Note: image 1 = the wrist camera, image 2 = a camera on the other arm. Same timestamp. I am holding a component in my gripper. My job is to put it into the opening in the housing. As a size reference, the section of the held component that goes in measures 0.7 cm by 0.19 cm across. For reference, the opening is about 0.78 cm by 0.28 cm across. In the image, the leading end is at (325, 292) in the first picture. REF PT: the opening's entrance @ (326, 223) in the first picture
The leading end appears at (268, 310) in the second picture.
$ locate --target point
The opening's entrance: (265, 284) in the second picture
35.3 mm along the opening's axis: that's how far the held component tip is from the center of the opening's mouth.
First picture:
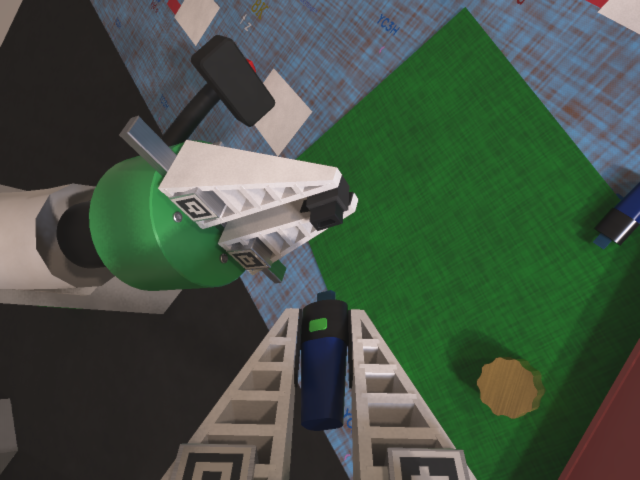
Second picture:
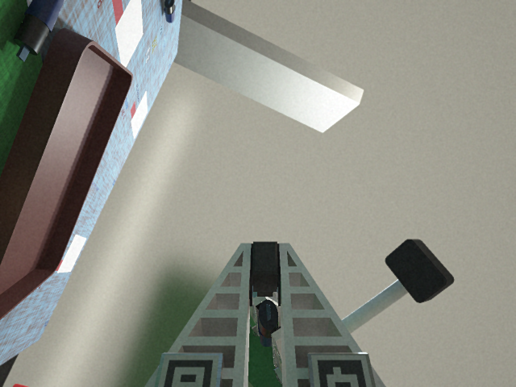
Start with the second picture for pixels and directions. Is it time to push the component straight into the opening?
No. Swing the component's back end 2.5° closer to the camera, pivoting on its leading end. Turn it 5.1° counterclockwise, as seen from its back end. Move the component 1.8 mm left and 3.2 mm closer to the camera. Then guide it straight in.
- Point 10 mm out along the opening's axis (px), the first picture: (324, 242)
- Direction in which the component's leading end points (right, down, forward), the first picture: [0.01, -0.77, 0.64]
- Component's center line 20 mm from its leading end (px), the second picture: (267, 322)
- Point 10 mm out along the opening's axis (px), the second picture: (265, 294)
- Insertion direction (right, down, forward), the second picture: [0.00, -0.63, -0.77]
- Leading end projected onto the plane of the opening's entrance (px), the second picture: (269, 277)
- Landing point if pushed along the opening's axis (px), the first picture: (330, 218)
